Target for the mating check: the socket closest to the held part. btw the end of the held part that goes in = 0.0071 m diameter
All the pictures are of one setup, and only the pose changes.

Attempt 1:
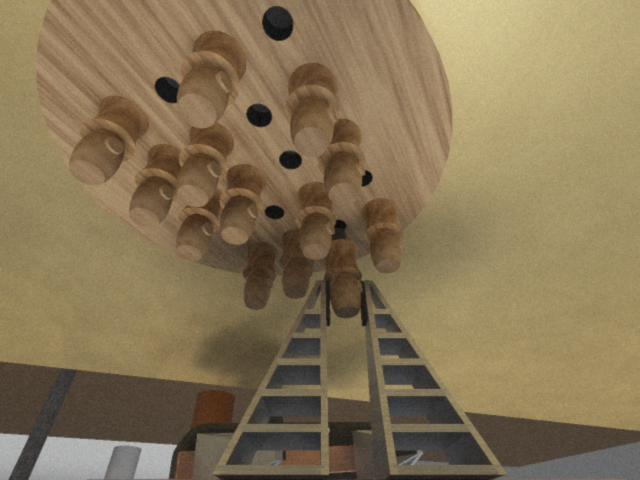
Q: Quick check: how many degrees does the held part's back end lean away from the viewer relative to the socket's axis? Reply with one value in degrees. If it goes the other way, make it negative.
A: +1

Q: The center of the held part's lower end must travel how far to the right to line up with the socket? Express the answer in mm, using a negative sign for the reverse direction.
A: 0.0

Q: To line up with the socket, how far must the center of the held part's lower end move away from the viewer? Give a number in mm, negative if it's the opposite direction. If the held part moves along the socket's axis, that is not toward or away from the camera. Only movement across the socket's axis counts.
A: -0.4

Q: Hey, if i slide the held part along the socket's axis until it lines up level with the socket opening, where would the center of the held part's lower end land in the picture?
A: [336, 226]

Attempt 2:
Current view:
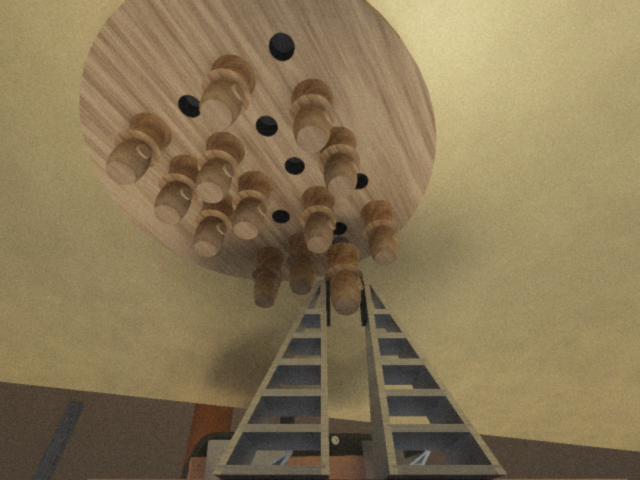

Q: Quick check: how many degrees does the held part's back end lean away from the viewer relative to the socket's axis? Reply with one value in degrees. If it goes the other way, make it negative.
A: -7

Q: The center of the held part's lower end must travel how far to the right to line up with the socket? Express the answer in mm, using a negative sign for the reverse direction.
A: -0.3

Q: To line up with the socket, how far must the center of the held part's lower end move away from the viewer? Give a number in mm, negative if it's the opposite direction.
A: +3.1

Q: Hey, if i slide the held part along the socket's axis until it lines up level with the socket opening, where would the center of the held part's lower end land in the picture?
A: [338, 223]

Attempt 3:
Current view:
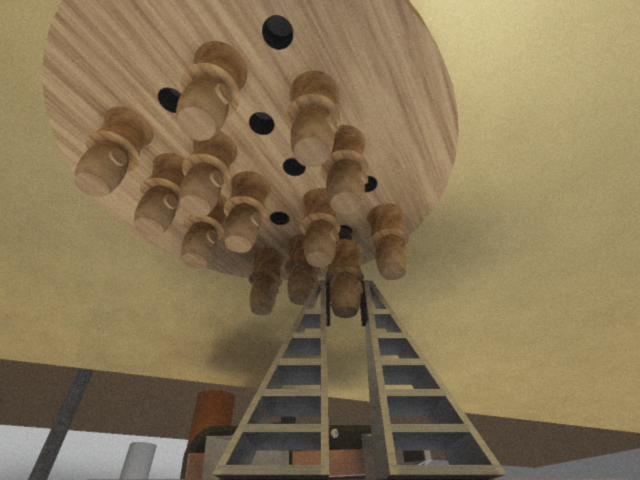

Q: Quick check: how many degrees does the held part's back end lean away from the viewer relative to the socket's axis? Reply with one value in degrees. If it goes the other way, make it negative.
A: 0

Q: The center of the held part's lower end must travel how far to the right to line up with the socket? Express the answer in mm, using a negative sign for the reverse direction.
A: -0.1

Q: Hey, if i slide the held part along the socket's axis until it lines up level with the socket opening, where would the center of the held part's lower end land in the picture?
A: [342, 231]

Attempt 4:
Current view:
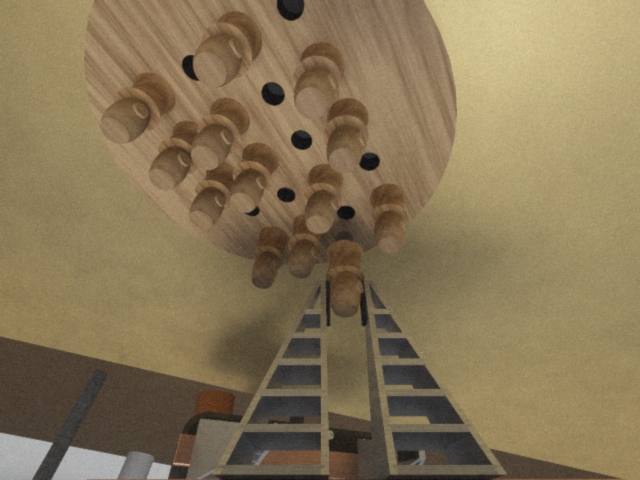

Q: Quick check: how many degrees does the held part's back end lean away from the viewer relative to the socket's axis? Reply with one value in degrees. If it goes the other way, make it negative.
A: +1

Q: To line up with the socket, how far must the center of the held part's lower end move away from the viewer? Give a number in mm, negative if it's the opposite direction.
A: -4.3

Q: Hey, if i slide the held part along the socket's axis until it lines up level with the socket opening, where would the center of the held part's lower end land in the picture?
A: [345, 220]

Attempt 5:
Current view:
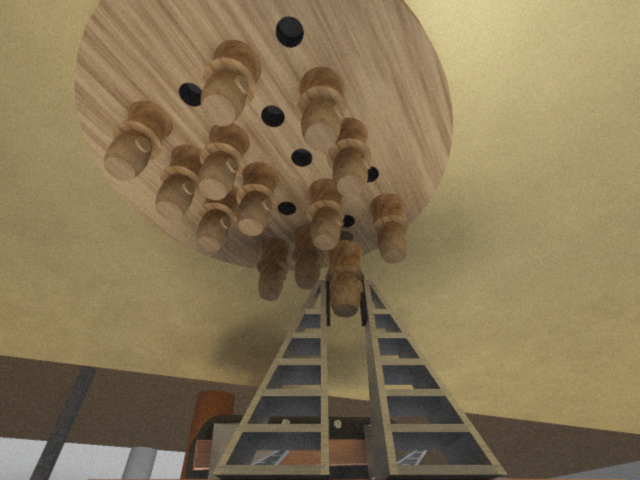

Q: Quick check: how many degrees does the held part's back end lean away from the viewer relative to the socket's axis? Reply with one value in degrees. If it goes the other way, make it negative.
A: -3

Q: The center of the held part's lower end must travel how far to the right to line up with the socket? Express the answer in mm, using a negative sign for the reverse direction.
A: +1.0

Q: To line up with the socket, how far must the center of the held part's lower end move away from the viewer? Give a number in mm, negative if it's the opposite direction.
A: +1.9

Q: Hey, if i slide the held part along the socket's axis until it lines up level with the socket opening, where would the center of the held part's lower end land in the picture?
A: [343, 218]

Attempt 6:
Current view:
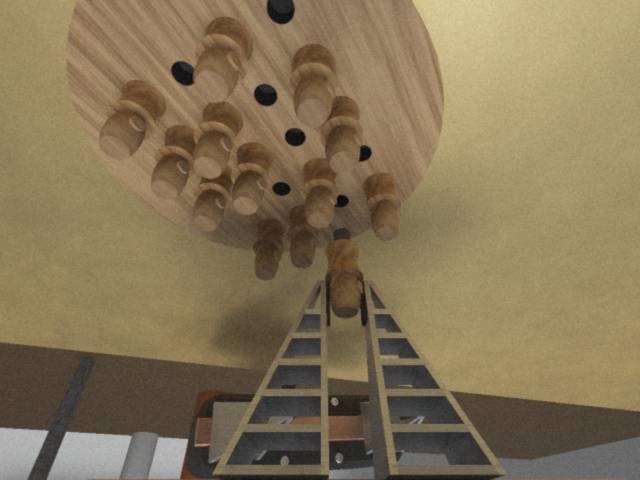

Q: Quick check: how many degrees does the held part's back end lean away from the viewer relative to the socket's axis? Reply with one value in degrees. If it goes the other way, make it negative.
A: 0

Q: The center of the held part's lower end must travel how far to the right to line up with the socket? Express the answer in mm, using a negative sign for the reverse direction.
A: 0.0

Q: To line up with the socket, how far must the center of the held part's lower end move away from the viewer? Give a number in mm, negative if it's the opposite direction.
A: 0.0

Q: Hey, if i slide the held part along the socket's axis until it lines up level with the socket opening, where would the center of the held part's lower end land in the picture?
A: [340, 201]

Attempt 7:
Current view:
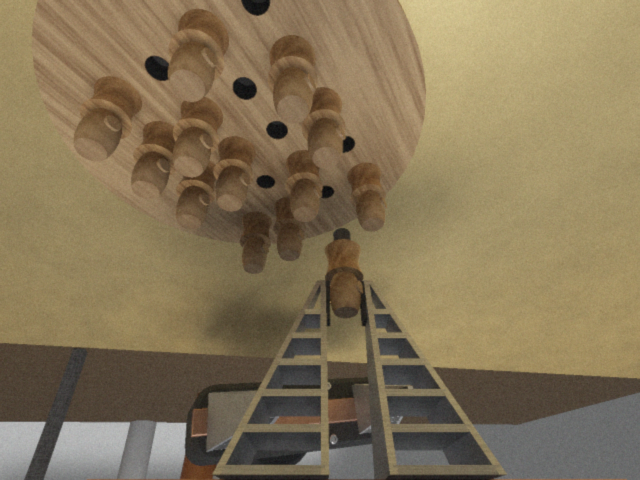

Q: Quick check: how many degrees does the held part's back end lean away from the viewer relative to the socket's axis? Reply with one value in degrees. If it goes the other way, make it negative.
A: -3

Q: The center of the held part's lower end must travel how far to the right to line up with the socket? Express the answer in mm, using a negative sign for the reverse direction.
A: -5.4

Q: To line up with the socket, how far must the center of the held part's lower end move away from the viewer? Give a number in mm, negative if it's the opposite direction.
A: -2.3

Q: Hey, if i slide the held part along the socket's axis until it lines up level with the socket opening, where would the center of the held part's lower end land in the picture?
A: [337, 194]

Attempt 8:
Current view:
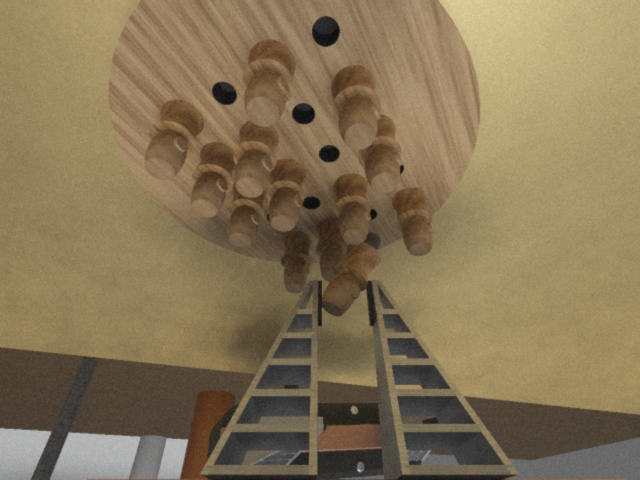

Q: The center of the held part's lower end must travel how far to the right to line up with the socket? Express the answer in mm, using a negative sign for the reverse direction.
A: -0.7

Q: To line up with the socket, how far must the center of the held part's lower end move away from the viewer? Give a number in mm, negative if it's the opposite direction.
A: +4.9

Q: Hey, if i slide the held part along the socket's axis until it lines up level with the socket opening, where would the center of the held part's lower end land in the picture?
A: [369, 207]
